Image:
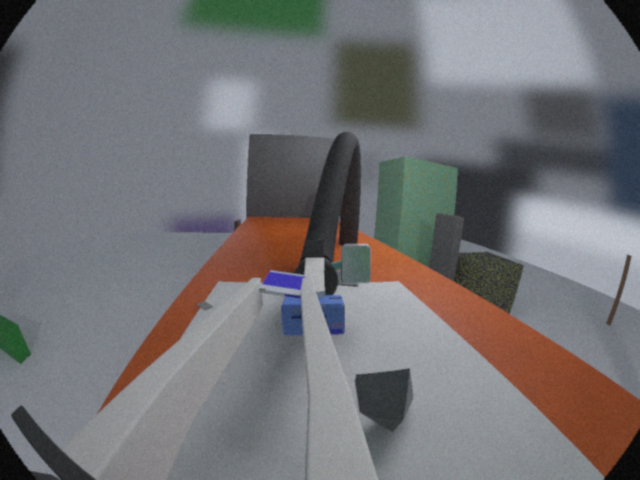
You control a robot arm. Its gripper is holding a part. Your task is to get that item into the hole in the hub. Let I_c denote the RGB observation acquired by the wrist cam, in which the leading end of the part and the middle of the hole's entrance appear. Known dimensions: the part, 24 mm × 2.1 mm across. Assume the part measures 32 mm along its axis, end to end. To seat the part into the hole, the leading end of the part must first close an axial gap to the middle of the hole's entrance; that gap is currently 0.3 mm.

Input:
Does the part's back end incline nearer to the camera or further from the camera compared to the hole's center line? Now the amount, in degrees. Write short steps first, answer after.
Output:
If it were straight, the part would be seen about 15° from end-on
It's seen about 21° from end-on
Its back end leans 21 - 15 = 6° further from the camera, so its leading end points nearer to the camera
Answer: further, 6°
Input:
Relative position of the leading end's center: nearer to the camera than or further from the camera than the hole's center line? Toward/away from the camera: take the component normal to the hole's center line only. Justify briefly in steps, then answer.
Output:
Leading end at [288, 274], hole at [308, 317]
Gap along the axis ≈ 0.3 mm
Pushed straight in, it lands at [288, 274]
Its miss has a component of 36.7 px nearer to the camera
Scale that way ≈ 1.37 px/mm
Offset = 36.7 / 1.37 = 26.8 mm
Answer: nearer
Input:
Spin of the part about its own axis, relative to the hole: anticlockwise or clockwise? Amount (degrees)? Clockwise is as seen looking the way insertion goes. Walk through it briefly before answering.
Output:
Across its leading end, its midline runs from [270, 271] to [305, 276]
Matched to the hole, that would run from [270, 274] to [305, 274]
So it's rolled about 9° clockwise
Answer: clockwise, 9°
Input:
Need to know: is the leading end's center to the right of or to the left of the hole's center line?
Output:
left
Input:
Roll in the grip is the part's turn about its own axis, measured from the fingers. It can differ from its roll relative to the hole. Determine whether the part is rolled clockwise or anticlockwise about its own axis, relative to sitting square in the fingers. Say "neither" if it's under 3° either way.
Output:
clockwise
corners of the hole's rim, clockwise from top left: [291, 315], [326, 314], [326, 318], [291, 319]
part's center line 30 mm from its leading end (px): [281, 292]
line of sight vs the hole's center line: 24°
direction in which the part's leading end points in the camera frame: [0.00, -0.19, 0.98]
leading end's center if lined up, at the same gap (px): [308, 317]
